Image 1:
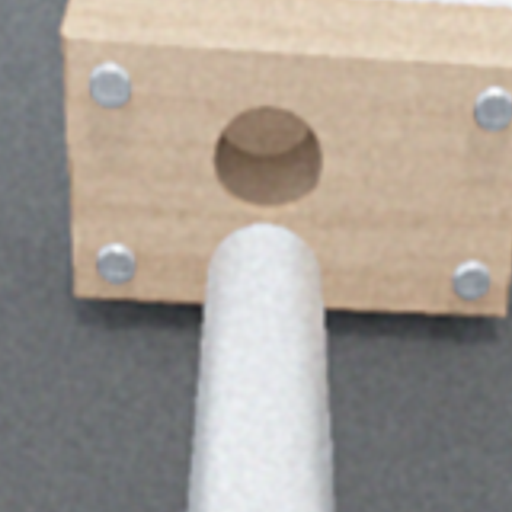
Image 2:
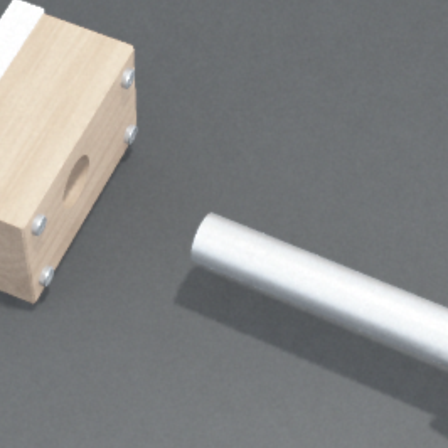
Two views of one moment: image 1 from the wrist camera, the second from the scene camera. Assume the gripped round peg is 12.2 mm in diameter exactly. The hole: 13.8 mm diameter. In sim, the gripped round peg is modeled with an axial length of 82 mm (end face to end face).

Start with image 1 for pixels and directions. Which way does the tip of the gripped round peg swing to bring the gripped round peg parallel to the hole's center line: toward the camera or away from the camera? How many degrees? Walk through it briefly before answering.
If it were straight, the gripped round peg would be seen about 24° from end-on
It's seen about 24° from end-on
Its rear end leans 24 - 24 = 0°
Final answer: 0°
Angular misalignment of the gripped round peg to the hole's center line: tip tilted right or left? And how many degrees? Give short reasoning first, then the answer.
Tip at (264, 280)
30 mm back along its center line: (262, 416)
If it were straight, that would be at (272, 419)
The difference has a component of 9.0 px left
At about 10.84 px/mm, that's 9.0 / 10.84 = 0.8 mm
Its rear end leans asin(0.8 / 30) = 2° that way, so its tip points right
Final answer: Right, 2°
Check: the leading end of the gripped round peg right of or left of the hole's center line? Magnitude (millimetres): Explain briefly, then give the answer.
Tip at (264, 280), hole at (268, 162)
Gap along the axis ≈ 33.7 mm
Pushed straight in, it lands at (258, 165)
Its miss has a component of 10.2 px left
Scale that way ≈ 7.98 px/mm
Offset = 10.2 / 7.98 = 1.3 mm
Final answer: Left, 1.3 mm
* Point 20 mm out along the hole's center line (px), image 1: (272, 226)
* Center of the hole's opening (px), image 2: (76, 182)
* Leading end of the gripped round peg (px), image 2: (202, 236)
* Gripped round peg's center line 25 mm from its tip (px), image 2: (299, 276)
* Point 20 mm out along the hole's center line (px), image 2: (151, 211)
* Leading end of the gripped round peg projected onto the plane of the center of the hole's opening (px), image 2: (73, 187)
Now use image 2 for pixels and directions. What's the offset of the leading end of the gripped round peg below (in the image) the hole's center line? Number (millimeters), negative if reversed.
1.3
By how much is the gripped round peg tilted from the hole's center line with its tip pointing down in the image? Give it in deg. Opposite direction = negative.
-1
